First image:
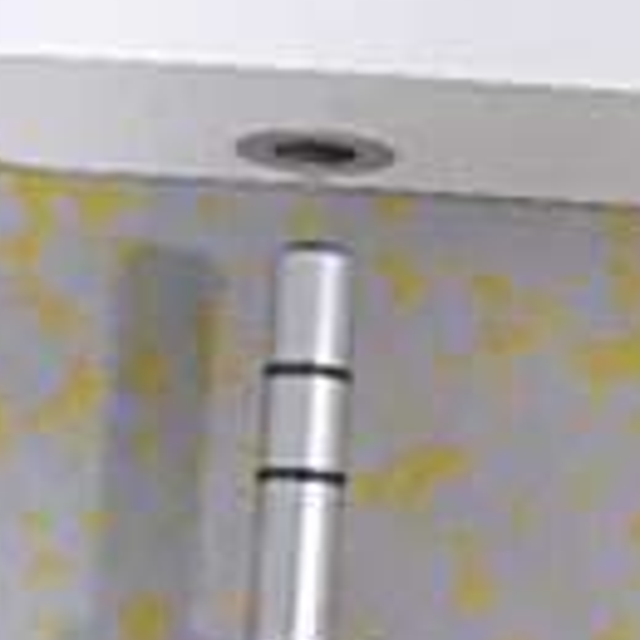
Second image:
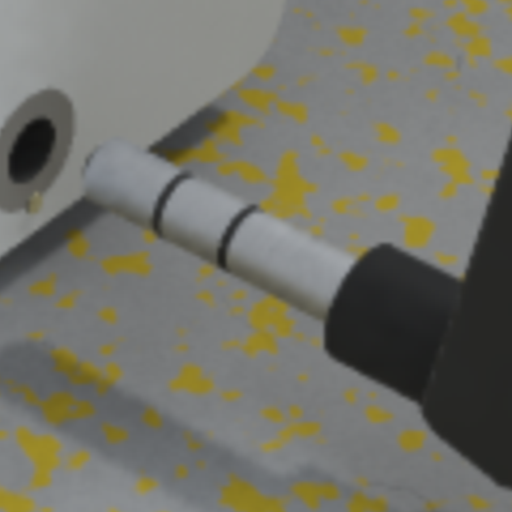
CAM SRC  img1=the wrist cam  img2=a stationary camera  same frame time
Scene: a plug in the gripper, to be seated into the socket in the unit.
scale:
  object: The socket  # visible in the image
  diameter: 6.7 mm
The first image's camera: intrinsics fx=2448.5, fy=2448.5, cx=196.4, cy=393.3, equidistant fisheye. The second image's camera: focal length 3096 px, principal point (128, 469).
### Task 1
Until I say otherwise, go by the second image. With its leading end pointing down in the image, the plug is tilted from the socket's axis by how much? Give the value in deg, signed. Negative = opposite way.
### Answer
-0.4
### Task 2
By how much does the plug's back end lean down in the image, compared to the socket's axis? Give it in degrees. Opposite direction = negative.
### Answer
0.4
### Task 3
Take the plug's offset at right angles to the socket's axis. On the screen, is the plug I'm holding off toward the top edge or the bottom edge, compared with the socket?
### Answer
top
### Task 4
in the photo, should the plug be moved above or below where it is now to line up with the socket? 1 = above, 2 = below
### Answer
2
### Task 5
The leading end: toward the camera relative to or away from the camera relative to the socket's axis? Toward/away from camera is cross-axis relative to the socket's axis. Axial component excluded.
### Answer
toward
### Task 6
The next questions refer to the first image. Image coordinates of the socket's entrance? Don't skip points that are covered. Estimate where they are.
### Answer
(315, 152)
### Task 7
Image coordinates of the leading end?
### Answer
(316, 248)
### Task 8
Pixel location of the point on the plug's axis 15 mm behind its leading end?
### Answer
(303, 452)
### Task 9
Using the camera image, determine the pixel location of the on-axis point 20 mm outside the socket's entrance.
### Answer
(298, 418)
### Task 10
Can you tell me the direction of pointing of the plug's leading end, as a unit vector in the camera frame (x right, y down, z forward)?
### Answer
[0.07, -0.98, 0.16]
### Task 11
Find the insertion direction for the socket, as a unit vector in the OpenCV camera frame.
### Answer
[0.07, -0.98, 0.16]
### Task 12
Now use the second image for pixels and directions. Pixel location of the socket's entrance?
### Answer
(31, 150)
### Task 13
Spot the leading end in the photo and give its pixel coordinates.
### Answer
(98, 165)
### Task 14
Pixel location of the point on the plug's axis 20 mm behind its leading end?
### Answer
(271, 254)
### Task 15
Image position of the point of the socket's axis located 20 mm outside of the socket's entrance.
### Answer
(199, 236)
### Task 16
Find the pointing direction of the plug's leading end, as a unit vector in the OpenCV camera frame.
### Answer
[-0.76, -0.44, 0.47]
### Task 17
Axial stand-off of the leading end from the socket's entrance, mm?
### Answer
8 mm
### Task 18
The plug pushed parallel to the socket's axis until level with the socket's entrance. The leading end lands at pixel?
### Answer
(34, 133)
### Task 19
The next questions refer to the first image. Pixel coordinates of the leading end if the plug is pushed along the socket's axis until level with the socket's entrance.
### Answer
(322, 146)
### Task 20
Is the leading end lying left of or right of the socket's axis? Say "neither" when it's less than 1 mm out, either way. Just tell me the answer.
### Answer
neither
